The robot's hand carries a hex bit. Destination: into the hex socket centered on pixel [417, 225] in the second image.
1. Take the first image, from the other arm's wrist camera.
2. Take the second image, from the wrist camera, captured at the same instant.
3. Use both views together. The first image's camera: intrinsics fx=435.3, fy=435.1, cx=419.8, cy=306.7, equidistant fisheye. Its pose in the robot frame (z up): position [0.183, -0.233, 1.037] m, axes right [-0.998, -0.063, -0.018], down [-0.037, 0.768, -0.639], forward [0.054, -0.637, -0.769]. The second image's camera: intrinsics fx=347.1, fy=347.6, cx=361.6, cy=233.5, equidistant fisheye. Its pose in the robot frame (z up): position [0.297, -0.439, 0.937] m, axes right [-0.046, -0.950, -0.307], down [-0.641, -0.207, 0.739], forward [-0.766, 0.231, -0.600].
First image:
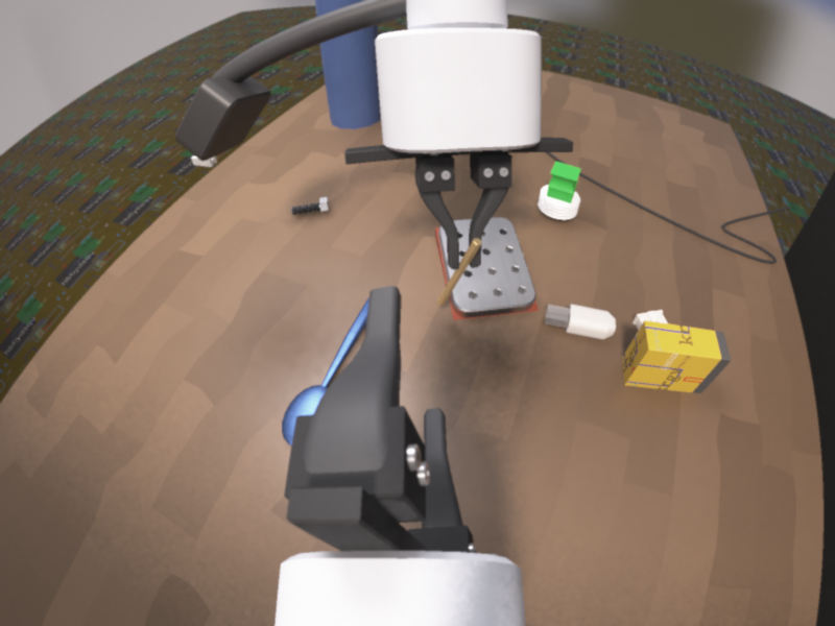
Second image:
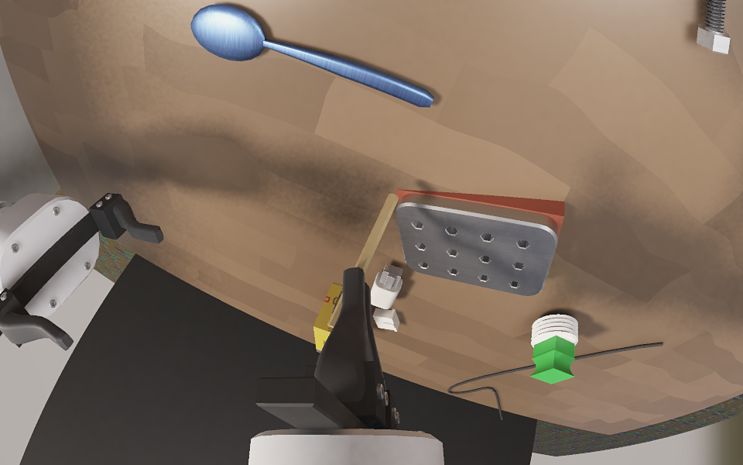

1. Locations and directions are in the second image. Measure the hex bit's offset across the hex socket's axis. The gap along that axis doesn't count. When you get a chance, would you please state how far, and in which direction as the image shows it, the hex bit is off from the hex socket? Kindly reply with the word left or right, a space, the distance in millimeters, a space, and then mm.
left 16.5 mm

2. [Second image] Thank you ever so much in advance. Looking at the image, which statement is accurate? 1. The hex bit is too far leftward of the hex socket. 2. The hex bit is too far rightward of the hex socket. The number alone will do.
1

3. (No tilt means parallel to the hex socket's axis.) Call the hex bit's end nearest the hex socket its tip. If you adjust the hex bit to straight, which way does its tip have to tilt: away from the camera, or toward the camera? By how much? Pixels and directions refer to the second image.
Away from the camera, 15 degrees

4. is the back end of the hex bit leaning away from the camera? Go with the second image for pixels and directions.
yes

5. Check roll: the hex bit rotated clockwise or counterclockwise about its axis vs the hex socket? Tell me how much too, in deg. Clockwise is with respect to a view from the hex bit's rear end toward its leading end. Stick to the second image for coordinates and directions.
Hard to tell from this view: somewhere between 31° clockwise and 1° counterclockwise. A closer look or another angle would help.

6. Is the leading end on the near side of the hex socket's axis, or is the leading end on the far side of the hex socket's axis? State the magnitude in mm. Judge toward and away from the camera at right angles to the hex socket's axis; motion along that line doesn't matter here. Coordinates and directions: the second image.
17.9 mm to the near side

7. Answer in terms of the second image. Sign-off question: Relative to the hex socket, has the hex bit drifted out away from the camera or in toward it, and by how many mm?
In toward the camera, 17.9 mm
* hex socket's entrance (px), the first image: [472, 295]
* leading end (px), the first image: [440, 303]
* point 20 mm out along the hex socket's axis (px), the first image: [476, 276]
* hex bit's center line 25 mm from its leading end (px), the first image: [452, 282]
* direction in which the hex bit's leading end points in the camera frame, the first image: [-0.26, 0.49, 0.83]
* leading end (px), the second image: [394, 195]
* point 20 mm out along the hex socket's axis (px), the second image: [404, 254]
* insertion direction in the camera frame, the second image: [0.42, -0.72, 0.55]
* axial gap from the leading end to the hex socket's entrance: 5.1 mm
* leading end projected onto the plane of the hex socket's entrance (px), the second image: [398, 188]
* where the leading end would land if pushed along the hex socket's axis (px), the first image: [439, 307]

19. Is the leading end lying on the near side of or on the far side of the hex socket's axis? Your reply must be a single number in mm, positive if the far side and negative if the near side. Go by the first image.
-13.0
